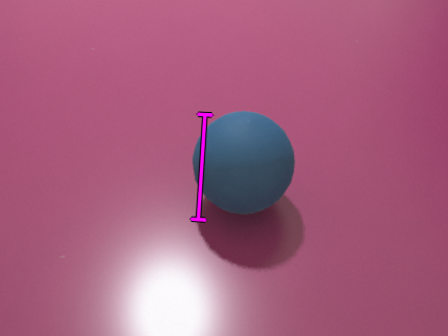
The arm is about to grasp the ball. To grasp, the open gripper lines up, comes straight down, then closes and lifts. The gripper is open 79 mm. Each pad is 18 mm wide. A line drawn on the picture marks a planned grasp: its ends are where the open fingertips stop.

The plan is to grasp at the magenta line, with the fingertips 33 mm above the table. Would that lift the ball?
No.
